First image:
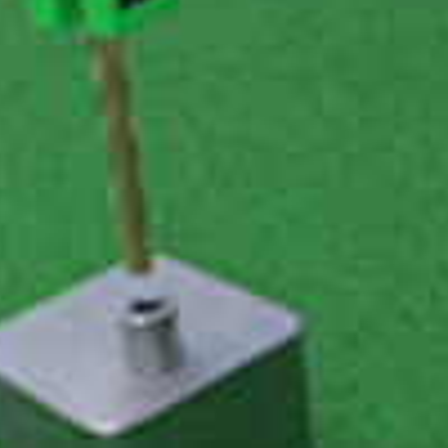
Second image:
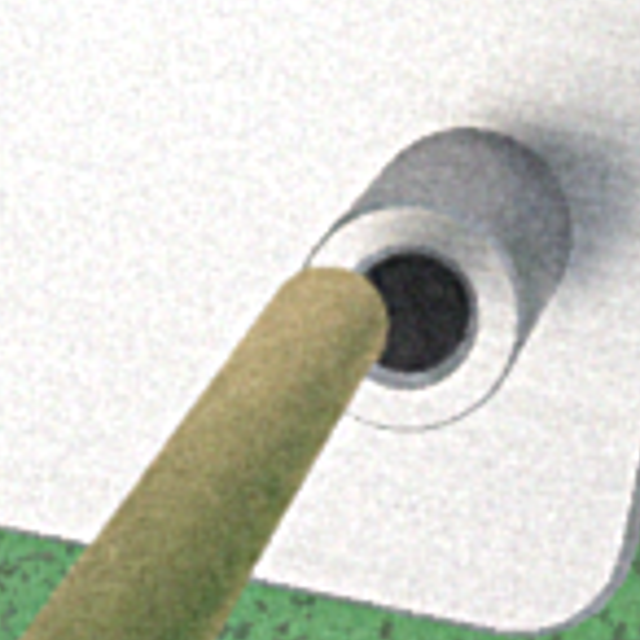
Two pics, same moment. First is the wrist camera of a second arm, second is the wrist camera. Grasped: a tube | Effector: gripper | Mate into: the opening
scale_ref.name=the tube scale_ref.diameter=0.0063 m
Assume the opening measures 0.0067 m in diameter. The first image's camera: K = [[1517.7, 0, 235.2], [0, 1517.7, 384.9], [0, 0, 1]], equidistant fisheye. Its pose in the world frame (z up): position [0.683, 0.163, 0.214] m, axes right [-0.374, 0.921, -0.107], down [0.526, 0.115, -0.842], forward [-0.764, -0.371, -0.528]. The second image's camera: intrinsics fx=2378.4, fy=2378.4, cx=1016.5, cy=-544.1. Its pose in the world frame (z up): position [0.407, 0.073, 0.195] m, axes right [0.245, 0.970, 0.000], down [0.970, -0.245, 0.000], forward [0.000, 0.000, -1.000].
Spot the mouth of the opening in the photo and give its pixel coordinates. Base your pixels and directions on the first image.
(145, 304)
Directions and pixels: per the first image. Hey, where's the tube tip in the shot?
(138, 267)
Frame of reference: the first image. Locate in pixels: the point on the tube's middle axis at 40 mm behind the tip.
(112, 89)
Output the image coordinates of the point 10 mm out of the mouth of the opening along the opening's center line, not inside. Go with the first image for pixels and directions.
(139, 261)
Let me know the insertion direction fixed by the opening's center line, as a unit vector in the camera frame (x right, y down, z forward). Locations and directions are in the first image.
[0.11, 0.84, 0.53]
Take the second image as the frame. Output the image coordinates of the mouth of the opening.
(406, 317)
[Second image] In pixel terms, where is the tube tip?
(325, 325)
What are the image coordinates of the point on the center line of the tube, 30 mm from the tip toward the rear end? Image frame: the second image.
(129, 625)
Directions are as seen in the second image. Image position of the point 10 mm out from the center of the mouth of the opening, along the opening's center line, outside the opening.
(355, 389)
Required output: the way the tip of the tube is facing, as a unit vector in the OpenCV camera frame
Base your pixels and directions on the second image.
[-0.04, -0.03, 1.00]
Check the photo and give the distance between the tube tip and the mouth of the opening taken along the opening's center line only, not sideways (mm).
7 mm
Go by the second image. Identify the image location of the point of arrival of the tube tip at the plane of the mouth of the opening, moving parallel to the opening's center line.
(362, 278)
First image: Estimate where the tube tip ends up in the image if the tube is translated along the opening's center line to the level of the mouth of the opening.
(143, 297)
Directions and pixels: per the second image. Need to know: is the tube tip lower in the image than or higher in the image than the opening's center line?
Higher
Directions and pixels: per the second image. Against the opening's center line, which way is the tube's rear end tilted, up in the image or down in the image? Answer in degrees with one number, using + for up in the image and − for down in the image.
-1
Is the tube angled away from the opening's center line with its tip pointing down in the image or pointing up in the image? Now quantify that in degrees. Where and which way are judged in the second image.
Up, 1°
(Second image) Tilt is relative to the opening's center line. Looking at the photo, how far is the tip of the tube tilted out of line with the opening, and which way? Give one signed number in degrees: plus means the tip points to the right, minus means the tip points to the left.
-2°
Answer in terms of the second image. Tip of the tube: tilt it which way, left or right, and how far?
2° to the right
